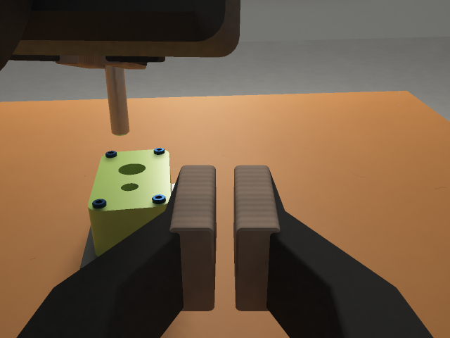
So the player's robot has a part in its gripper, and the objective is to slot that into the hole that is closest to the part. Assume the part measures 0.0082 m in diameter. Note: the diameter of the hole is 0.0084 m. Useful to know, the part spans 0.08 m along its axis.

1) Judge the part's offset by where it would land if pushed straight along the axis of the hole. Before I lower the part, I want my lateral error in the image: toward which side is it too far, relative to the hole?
The left.

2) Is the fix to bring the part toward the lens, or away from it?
Away from the lens, 2.0 mm.

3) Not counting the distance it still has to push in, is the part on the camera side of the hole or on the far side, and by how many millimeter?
On the camera side, 2.0 mm.
